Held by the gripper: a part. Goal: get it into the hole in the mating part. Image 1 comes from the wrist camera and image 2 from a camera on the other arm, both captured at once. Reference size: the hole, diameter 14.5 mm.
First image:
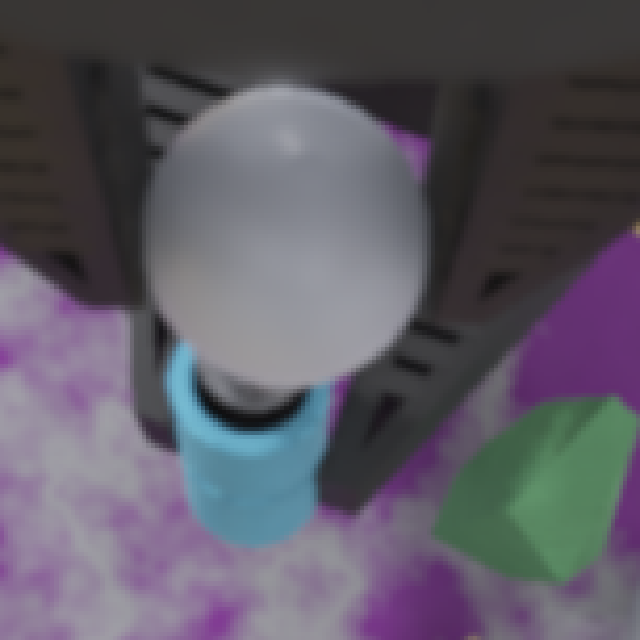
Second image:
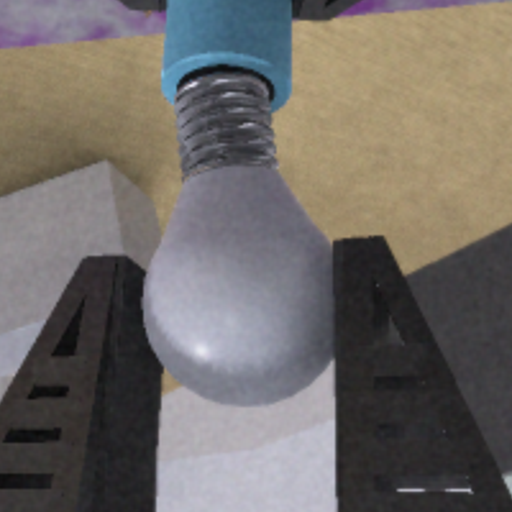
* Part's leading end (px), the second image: (220, 94)
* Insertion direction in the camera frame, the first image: [-0.07, 0.27, 0.96]
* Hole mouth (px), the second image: (226, 91)
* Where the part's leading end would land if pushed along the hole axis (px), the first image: (250, 362)
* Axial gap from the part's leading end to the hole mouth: 0.0017 m
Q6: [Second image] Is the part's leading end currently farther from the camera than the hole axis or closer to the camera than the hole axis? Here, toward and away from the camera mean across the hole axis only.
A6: Closer
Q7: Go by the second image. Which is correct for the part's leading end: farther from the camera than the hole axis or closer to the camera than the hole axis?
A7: Closer
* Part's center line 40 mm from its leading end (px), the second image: (255, 373)
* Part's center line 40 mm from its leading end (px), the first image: (301, 194)
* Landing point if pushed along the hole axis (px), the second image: (221, 84)
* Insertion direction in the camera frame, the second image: [0.02, -0.92, 0.38]
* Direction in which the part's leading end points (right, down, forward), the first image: [-0.19, 0.16, 0.97]
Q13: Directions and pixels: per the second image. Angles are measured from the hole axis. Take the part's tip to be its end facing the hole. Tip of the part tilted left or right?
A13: Left
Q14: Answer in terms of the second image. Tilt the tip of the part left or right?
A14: Right
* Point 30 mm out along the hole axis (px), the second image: (217, 287)
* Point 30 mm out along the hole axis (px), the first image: (247, 240)
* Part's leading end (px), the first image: (250, 355)
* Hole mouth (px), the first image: (251, 379)
